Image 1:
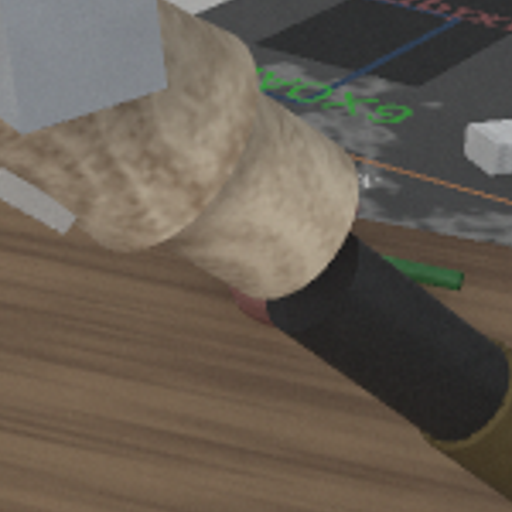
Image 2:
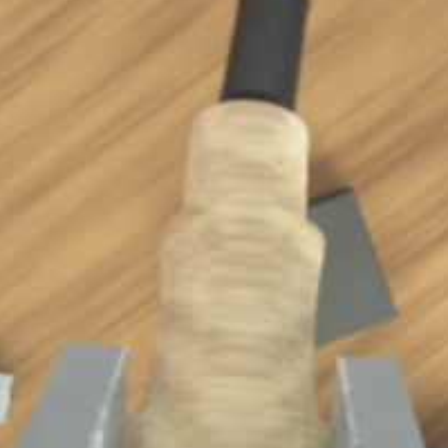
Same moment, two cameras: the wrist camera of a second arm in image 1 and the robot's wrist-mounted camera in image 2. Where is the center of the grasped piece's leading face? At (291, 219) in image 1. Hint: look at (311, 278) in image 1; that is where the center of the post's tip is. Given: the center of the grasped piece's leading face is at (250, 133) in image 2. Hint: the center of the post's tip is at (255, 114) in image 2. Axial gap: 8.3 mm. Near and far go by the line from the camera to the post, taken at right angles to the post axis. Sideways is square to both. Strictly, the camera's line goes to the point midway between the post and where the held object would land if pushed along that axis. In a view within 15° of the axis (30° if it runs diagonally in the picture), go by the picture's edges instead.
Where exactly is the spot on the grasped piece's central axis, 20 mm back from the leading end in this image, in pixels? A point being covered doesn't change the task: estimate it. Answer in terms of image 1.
(188, 153)

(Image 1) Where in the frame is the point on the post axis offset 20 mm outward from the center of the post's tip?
(212, 204)

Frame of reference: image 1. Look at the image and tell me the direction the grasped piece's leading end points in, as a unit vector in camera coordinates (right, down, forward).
[0.67, 0.41, 0.62]

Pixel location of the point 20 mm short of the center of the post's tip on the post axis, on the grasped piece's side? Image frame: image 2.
(242, 193)

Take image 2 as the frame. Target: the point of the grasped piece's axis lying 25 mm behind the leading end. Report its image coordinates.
(242, 244)

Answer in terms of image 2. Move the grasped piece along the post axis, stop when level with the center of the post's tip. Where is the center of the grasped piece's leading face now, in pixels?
(255, 101)

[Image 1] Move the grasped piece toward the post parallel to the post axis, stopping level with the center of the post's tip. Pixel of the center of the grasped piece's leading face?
(331, 249)

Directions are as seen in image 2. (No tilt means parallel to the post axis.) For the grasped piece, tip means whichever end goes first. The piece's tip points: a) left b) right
a

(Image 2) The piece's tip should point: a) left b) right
b

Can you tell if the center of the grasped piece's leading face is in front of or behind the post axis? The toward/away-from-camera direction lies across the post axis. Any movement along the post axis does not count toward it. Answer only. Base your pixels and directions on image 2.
In front

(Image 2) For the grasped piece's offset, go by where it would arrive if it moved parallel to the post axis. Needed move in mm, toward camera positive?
-5 mm

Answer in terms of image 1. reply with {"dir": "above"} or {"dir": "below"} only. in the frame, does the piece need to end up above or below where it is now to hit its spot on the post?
{"dir": "below"}

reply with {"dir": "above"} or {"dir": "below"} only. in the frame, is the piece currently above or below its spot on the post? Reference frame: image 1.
{"dir": "above"}

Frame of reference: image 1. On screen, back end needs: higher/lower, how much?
Higher, 4°

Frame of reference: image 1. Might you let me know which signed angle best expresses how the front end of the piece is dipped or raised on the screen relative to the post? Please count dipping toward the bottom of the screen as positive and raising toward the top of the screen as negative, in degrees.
-4°
